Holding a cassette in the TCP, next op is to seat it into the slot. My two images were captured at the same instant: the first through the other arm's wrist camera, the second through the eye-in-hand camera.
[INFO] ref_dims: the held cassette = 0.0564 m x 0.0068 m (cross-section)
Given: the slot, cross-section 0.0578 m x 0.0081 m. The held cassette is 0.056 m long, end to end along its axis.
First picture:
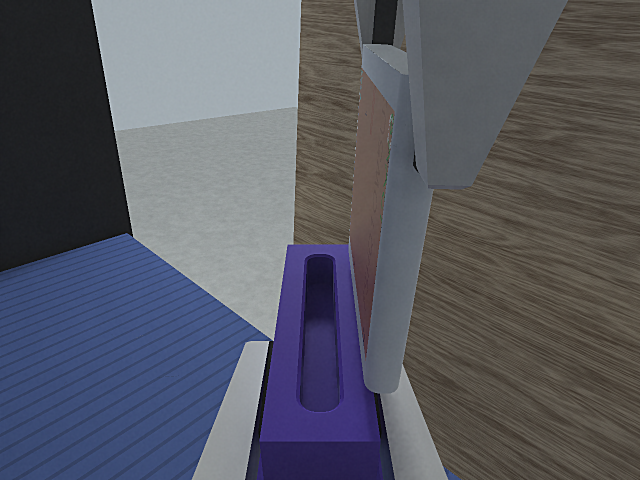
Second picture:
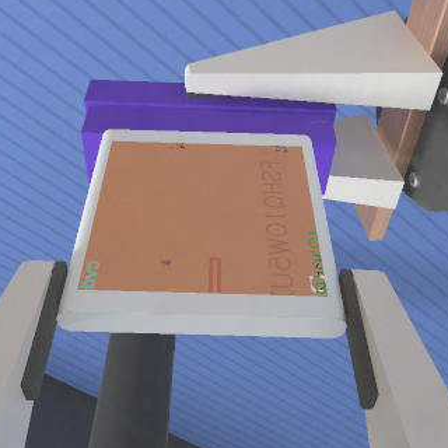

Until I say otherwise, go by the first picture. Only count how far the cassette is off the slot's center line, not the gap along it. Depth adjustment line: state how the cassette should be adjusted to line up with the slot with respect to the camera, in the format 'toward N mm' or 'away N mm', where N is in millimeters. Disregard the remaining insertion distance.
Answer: toward 1.2 mm

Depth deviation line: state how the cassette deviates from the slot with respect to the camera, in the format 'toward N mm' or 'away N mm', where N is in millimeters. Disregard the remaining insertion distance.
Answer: away 1.2 mm

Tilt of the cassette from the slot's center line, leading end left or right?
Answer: left

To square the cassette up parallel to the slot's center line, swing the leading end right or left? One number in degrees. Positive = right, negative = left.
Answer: 2

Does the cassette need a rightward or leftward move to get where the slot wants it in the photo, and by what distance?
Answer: Leftward, 11.9 mm

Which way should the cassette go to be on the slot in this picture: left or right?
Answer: left
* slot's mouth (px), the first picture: [319, 313]
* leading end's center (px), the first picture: [367, 301]
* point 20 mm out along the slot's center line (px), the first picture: [319, 244]
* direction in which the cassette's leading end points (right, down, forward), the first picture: [-0.03, 0.87, 0.49]
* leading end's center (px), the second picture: [207, 141]
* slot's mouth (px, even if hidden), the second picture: [207, 165]
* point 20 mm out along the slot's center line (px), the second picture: [205, 217]
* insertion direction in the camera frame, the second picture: [0.03, -0.65, 0.76]
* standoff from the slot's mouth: 3.5 mm
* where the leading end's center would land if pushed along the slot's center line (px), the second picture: [207, 133]
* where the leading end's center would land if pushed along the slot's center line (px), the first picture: [367, 312]
